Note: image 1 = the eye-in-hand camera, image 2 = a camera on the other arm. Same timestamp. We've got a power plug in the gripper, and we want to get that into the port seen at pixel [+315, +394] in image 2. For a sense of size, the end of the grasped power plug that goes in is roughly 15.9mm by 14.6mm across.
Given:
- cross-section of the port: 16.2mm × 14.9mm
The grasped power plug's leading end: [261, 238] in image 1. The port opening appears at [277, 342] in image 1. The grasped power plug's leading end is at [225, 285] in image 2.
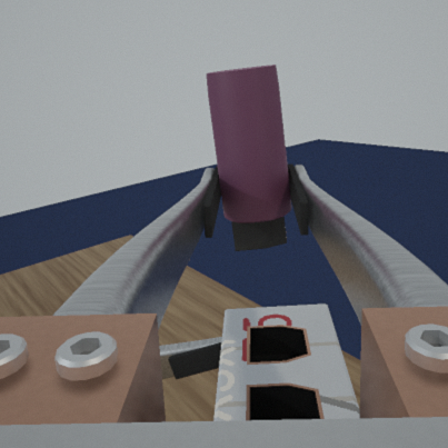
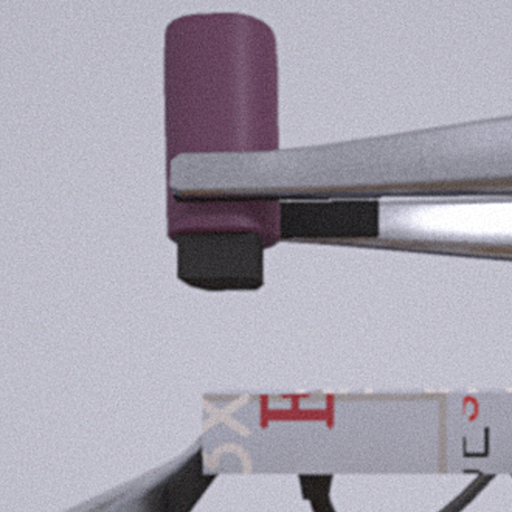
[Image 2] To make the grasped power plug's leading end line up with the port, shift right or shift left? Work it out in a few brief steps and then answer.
Leading end at [225, 285], port at [315, 394]
Gap along the axis ≈ 22.6 mm
Pushed straight in, it lands at [225, 394]
Its miss has a component of 90.0 px left
Scale that way ≈ 4.81 px/mm
Offset = 90.0 / 4.81 = 18.7 mm
Answer: right

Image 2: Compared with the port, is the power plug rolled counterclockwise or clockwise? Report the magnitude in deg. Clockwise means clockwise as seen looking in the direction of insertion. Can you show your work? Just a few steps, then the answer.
Across its leading end, its midline runs from [187, 286] to [263, 284]
Matched to the port, that would run from [187, 285] to [263, 284]
So it's rolled about 1° clockwise
Answer: clockwise, 1 deg

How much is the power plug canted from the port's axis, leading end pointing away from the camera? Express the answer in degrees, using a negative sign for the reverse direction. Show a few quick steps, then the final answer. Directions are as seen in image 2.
Leading end at [225, 285]
30 mm back along its center line: [223, 137]
If it were straight, that would be at [224, 140]
The difference has a component of 3.3 px closer to the camera
At about 2.2 px/mm, that's 3.3 / 2.2 = 1.5 mm
Its rear end leans asin(1.5 / 30) = 3° that way, so its leading end points farther from the camera
Answer: 3

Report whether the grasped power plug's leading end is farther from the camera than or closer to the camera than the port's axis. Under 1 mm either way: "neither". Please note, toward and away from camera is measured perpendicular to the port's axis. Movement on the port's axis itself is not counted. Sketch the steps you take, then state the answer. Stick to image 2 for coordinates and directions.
Image 2: leading end at [225, 285], port at [315, 394]
Image 1: leading end at [261, 238], port at [277, 342]
Let g be the gap along the axis, d the offset away from image 2's camera, and s the offset to the right in image 2
s ≈ -18.7 mm
In image 2 it looks 22.6 mm out along the axis: 1.0 g - 0.07 d = 22.6
In image 1 it looks -3.0 mm across the axis (right is positive): 0.99 d + 0.15 s = -3.0
Solving: g = 22.6 mm, d = -0.2 mm
Answer: neither
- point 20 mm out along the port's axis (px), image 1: [273, 273]
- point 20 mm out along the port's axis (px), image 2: [315, 299]
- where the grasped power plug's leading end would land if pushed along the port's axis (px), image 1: [265, 308]
